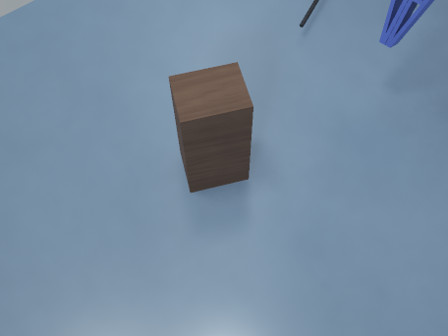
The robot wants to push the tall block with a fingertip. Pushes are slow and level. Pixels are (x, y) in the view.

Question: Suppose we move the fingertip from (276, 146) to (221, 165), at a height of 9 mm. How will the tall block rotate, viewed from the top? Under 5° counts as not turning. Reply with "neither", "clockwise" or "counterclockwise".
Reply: clockwise
